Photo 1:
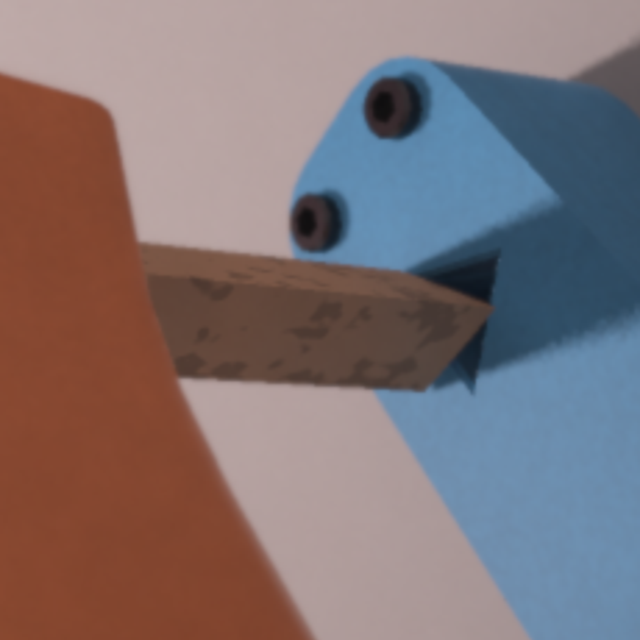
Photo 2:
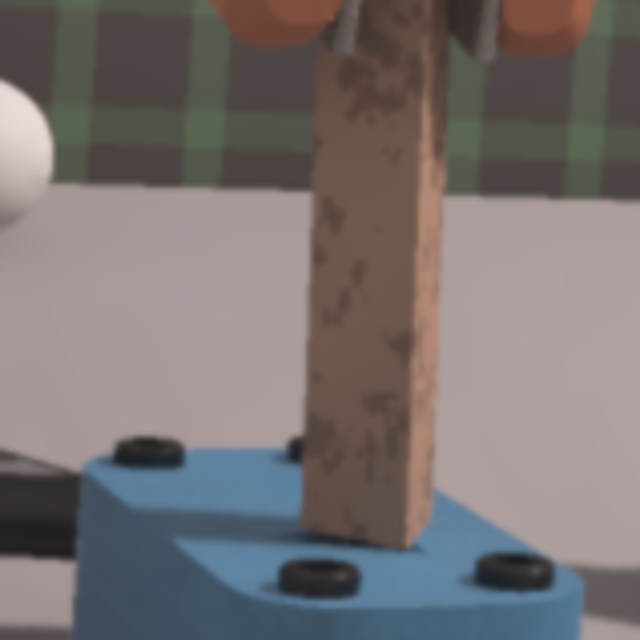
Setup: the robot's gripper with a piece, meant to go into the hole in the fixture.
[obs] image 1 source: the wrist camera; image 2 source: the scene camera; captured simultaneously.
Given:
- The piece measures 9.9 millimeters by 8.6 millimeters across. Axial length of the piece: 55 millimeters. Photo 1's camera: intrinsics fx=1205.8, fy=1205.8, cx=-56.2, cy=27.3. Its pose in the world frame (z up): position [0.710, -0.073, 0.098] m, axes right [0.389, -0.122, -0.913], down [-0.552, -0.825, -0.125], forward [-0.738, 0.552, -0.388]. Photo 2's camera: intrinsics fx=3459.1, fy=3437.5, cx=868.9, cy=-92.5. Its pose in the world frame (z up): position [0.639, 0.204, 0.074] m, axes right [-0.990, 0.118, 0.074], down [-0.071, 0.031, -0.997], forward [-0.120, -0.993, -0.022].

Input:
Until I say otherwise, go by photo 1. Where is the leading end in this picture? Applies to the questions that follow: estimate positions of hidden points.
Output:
(438, 322)
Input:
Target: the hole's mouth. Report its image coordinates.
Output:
(453, 308)
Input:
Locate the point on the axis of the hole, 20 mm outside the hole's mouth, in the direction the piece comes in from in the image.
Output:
(248, 298)
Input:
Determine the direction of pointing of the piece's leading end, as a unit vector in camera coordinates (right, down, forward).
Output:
[0.90, 0.16, 0.40]
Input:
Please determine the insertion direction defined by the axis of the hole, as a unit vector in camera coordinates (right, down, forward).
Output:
[0.91, 0.13, 0.39]
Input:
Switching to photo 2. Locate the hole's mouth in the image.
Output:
(355, 536)
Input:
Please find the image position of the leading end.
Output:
(379, 531)
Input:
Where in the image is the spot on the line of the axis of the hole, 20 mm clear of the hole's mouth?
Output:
(375, 259)
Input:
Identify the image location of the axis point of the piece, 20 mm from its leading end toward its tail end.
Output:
(389, 255)
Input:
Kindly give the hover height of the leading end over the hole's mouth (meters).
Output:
0.000 m
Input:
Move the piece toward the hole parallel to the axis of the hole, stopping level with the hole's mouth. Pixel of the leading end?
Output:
(379, 536)
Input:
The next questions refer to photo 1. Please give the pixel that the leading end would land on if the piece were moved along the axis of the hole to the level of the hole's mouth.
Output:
(441, 323)
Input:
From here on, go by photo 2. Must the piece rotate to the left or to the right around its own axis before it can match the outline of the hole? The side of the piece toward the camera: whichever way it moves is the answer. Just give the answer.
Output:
Right
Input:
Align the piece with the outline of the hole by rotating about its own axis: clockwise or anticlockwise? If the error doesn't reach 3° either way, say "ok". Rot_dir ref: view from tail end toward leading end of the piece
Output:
Anticlockwise
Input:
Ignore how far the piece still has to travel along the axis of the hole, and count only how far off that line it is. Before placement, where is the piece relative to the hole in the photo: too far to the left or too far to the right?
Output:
It's too far to the right.
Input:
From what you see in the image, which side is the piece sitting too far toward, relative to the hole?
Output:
The right
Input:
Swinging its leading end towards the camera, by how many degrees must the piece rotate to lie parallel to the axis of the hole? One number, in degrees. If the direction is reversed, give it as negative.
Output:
1
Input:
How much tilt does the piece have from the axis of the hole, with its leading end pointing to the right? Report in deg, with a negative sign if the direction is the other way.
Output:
2
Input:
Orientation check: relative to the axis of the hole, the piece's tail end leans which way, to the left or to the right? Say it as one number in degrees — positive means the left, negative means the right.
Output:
2
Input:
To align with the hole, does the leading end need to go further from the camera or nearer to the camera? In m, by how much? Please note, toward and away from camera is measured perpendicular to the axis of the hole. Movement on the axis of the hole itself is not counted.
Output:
Nearer, 0.001 m
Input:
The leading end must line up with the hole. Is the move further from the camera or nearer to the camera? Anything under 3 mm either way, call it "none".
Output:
none
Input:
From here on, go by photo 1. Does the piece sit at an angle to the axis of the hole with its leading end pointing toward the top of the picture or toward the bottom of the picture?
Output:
Down
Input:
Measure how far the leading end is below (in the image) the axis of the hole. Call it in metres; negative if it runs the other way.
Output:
0.001
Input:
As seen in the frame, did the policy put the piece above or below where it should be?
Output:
Below
